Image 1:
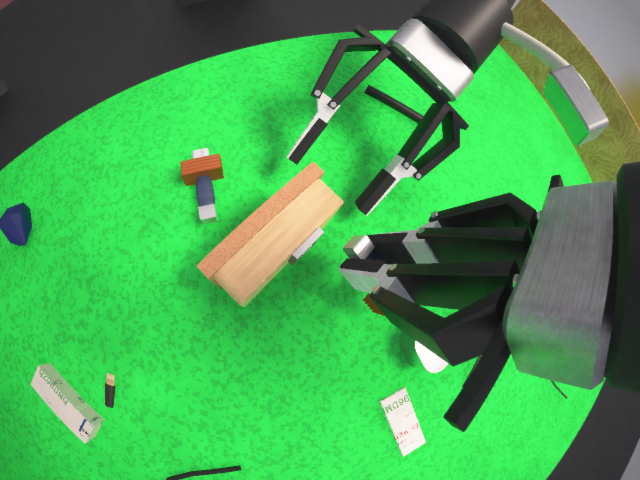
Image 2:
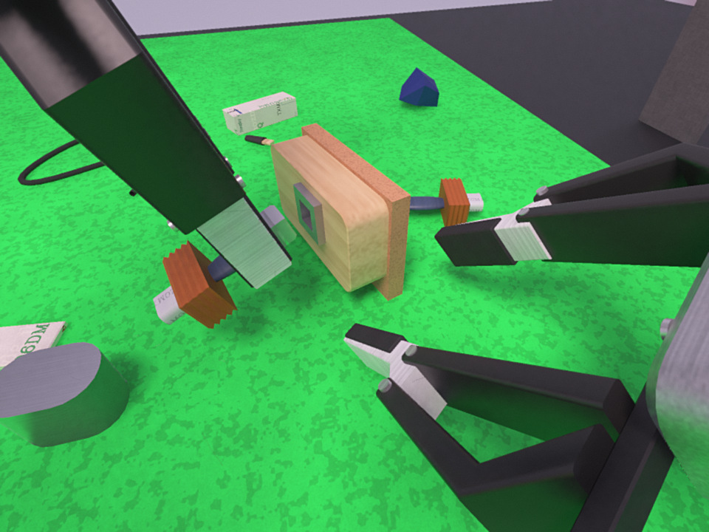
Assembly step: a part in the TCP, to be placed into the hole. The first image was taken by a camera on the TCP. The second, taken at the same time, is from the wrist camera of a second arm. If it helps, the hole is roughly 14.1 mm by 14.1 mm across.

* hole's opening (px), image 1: (307, 249)
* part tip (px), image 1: (353, 241)
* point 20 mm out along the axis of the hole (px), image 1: (328, 269)
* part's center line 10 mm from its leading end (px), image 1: (361, 252)
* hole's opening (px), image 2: (305, 215)
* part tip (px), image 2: (285, 220)
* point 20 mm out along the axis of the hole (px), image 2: (272, 227)
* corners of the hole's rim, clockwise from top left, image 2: (298, 198), (309, 211), (312, 231), (302, 219)
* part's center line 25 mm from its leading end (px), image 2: (242, 252)
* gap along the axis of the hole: 18.2 mm
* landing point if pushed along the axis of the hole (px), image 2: (319, 207)
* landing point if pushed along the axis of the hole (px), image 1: (333, 222)
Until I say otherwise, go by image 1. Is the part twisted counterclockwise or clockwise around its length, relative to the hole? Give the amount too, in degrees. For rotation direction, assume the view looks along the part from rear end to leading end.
0 deg
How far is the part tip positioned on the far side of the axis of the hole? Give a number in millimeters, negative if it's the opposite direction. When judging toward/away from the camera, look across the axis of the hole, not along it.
-8.8
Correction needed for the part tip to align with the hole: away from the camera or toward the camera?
away
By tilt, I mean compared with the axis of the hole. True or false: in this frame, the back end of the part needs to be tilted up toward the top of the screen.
True
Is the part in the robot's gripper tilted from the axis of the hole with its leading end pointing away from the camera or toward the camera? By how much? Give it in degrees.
19 deg toward
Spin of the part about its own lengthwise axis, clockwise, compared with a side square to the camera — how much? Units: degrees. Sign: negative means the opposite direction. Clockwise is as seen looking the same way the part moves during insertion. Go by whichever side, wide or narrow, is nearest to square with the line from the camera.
+26
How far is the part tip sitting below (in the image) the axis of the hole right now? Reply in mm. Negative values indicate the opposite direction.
-25.4
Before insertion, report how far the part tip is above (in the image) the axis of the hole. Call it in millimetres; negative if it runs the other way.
+25.4
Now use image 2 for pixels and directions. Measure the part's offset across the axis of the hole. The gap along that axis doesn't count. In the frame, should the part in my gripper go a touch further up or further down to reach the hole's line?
down
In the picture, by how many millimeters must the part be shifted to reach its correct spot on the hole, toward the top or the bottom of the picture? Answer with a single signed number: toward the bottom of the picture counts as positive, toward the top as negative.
+1.1 mm
